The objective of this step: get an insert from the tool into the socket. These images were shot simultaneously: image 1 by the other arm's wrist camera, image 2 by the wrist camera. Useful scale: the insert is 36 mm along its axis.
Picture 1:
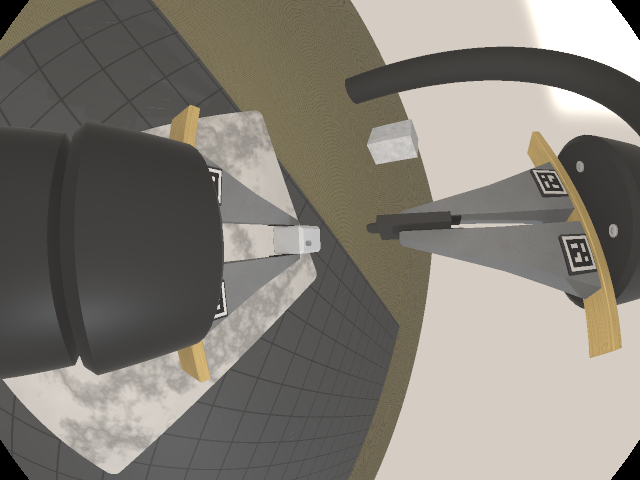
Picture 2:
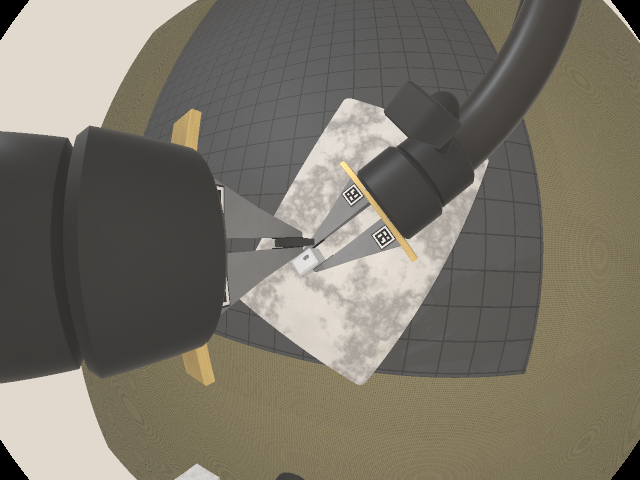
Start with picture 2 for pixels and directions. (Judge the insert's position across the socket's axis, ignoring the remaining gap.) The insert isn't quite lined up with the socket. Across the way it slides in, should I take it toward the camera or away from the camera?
away
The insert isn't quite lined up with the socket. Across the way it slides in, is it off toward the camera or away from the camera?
toward
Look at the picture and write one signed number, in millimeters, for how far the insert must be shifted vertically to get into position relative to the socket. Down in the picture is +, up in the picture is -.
+12.4 mm
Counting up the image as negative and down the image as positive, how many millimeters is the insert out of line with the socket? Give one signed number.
-12.4 mm
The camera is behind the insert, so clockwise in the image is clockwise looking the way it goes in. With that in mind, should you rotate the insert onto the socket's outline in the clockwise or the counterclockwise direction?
Rotate it in the counterclockwise direction.
